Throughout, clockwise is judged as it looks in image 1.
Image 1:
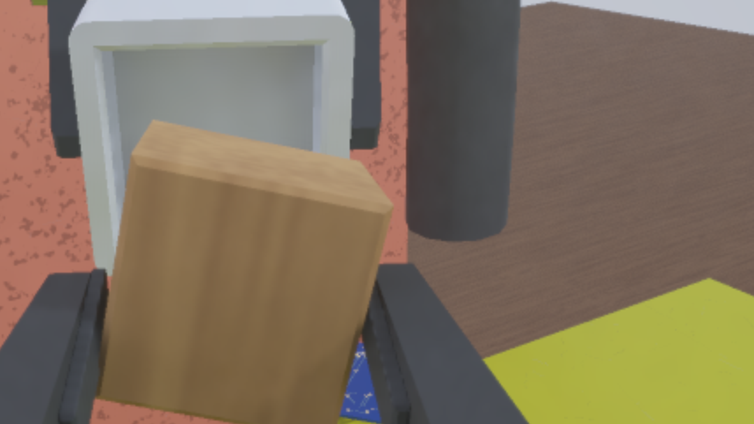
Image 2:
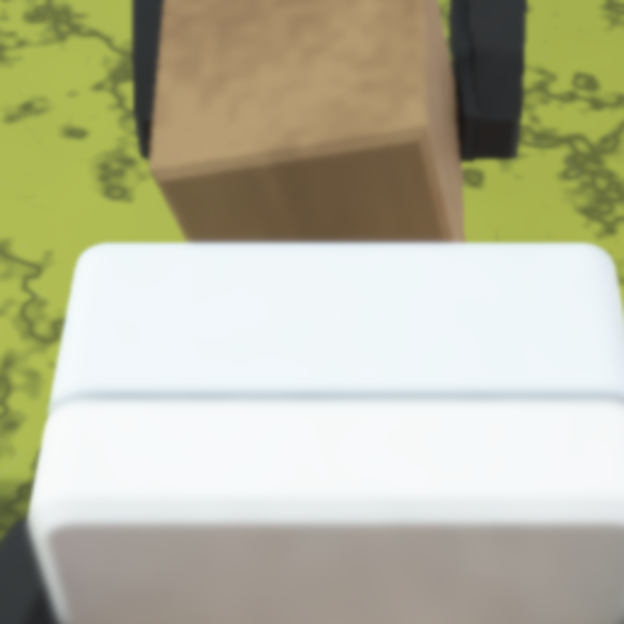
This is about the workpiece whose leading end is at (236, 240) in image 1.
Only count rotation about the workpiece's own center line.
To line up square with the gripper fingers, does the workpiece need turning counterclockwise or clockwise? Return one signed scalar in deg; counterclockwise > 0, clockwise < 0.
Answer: +13
